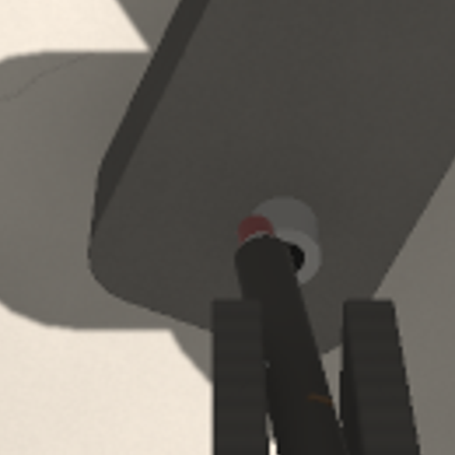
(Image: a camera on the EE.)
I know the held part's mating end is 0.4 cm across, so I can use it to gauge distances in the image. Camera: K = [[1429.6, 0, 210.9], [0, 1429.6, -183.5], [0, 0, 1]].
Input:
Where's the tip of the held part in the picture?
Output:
(254, 229)
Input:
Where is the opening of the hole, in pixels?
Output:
(285, 258)
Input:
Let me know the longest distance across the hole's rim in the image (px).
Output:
40 px
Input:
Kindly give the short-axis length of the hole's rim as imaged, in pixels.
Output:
33 px
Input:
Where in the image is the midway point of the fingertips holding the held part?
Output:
(300, 354)
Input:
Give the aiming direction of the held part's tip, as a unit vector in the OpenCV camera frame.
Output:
[-0.14, -0.38, 0.92]
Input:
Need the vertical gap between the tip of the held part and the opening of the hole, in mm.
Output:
1.9 mm
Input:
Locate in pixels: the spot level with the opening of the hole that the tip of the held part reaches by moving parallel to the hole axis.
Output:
(254, 218)
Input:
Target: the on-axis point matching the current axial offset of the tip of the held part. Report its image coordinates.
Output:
(286, 270)
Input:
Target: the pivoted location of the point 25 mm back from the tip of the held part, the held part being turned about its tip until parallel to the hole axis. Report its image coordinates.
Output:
(262, 398)
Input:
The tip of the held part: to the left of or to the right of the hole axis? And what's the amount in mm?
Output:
left, 3.2 mm
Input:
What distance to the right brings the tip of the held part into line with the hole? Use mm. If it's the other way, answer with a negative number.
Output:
3.2
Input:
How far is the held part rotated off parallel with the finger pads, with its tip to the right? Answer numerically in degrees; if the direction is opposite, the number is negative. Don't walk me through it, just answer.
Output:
-8
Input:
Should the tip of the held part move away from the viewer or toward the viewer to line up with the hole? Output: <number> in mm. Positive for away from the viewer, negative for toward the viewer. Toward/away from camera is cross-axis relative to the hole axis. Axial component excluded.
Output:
5.6
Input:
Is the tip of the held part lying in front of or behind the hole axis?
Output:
in front
